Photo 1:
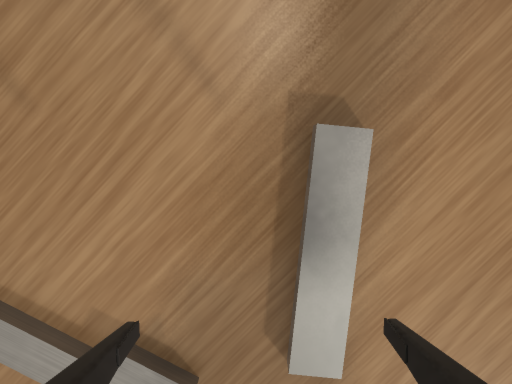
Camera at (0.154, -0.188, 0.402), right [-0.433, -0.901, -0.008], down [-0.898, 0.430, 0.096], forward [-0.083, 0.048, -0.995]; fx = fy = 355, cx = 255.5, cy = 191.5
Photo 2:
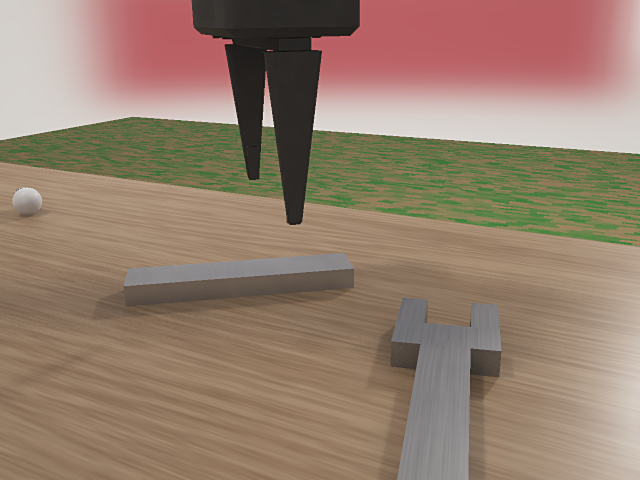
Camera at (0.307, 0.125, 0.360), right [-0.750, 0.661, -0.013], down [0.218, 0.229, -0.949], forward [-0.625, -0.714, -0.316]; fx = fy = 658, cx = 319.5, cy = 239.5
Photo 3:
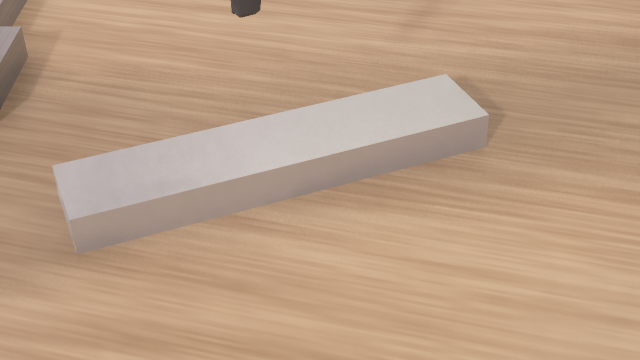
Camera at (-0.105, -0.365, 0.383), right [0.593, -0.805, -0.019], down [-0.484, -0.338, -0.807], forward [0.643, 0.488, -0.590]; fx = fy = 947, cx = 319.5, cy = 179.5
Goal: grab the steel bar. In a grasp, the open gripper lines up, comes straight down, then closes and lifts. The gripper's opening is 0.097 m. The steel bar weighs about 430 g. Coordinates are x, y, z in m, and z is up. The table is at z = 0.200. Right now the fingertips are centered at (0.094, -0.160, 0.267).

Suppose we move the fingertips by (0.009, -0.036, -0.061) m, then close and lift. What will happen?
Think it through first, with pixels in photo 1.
Open fingertips: (224, 236) and (397, 234)
Their height above the table: 0.006 m
Way in: clear.
The fingers overlap it by 0.007 m from their tips.
Width at the pads: 0.029 m
Once gripped, the pads press on it head-on.
Weight: about 430 g
Center of mass: (327, 252), 0.010 m horizontally from the middle of where it's gripped
The pads can hold that.
Answer: It's held firmly, and lifts cleanly.
